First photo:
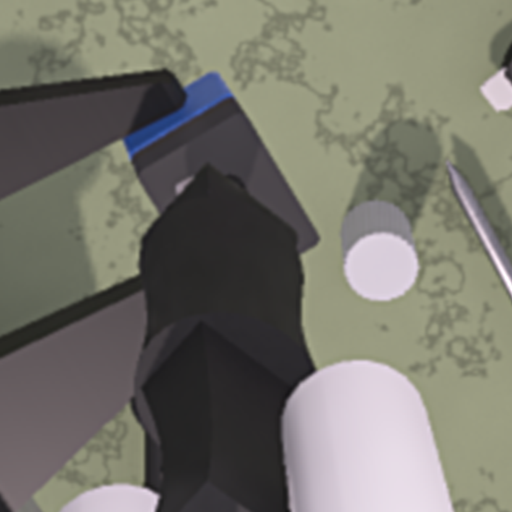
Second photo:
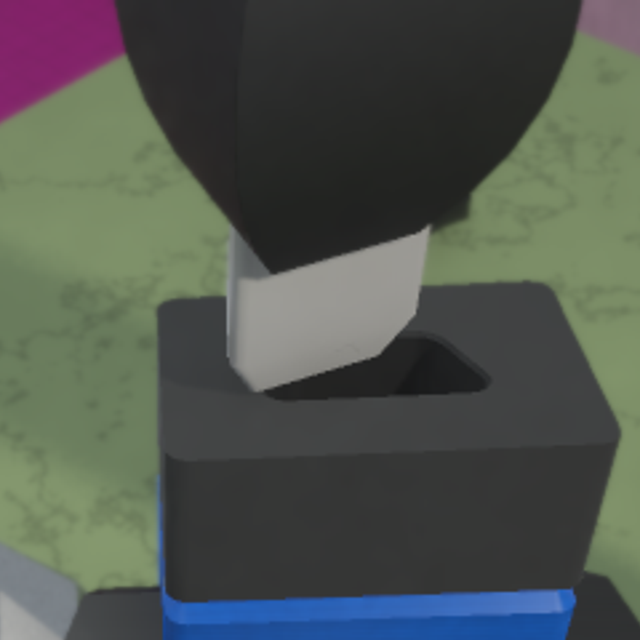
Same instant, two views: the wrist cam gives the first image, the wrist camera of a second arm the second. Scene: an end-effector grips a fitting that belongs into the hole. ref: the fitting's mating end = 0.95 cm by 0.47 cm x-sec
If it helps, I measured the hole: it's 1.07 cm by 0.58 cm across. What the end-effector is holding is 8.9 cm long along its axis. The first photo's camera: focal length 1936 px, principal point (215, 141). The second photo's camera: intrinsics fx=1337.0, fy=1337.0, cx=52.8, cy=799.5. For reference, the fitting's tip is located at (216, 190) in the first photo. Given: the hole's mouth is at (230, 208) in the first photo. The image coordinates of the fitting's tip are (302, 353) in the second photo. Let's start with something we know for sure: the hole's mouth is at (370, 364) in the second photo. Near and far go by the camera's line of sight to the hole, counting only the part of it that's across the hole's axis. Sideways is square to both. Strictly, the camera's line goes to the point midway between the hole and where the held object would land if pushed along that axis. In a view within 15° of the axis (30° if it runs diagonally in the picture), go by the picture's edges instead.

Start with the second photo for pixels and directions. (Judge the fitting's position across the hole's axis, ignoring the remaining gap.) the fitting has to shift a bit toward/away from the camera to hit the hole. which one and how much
away, 0.8 mm
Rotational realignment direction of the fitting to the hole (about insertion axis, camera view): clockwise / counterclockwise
clockwise
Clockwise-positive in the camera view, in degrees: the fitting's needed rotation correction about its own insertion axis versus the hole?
21°
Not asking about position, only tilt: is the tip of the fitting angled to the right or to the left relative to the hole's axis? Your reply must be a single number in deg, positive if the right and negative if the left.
-1
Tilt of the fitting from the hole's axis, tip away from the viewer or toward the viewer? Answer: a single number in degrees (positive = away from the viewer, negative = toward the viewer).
8
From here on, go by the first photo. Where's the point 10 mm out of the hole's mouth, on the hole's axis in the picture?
(243, 233)
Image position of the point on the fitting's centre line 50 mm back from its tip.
(227, 364)
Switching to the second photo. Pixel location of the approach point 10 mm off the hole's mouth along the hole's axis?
(394, 155)
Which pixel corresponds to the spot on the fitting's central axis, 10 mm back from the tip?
(319, 157)
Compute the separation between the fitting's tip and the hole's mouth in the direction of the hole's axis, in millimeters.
0.9 mm
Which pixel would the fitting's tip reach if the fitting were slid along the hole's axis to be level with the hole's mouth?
(301, 370)
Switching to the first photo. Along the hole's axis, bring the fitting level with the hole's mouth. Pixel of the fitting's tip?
(214, 188)
